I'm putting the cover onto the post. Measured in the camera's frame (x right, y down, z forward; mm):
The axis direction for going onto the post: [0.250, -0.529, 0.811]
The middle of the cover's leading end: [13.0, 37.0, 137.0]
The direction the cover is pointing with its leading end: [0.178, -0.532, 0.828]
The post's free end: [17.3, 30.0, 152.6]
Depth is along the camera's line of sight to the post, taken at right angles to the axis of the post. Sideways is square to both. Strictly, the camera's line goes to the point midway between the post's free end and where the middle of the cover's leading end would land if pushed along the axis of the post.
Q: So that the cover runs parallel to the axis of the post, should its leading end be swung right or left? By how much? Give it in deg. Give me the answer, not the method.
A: Right, 4 deg
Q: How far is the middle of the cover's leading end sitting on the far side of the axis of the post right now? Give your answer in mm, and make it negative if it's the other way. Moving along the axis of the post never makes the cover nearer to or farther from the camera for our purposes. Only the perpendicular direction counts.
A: -3
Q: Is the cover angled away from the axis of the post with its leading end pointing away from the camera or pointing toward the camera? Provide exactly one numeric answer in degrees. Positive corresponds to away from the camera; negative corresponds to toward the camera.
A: +1
